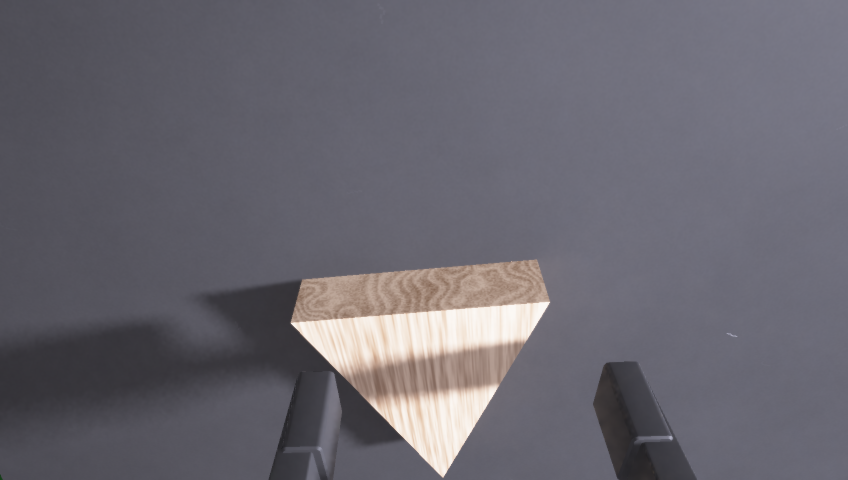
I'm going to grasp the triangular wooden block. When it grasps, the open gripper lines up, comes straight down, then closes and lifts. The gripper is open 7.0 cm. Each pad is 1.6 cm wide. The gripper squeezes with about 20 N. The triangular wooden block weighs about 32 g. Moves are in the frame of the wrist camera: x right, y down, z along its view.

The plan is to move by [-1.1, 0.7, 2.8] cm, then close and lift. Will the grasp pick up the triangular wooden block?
Yes

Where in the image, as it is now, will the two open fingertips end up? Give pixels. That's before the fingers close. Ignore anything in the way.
[320, 387] and [535, 381]

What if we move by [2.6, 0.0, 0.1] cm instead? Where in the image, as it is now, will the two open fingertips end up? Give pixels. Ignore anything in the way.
[433, 391] and [691, 383]

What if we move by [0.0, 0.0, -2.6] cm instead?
[319, 426] and [637, 417]

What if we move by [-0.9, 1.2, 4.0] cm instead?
[331, 391] and [531, 385]

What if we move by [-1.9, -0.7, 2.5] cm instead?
[292, 346] and [511, 339]

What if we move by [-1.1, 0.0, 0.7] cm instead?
[303, 384] and [549, 376]
